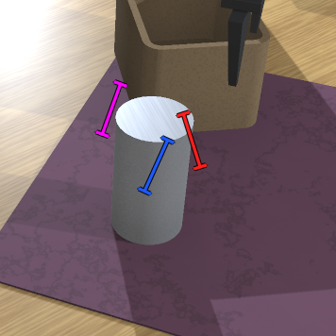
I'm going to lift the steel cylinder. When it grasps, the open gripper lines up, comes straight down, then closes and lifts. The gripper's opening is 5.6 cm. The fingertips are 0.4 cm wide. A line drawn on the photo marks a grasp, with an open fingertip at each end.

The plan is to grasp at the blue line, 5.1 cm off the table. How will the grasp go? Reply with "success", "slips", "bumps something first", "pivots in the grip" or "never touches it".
success
